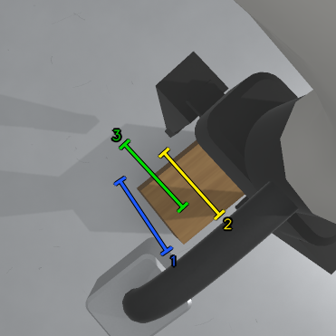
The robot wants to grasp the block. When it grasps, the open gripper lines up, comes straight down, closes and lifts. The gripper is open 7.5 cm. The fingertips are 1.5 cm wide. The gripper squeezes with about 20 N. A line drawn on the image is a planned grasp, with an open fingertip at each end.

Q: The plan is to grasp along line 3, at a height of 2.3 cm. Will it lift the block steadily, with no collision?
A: No.
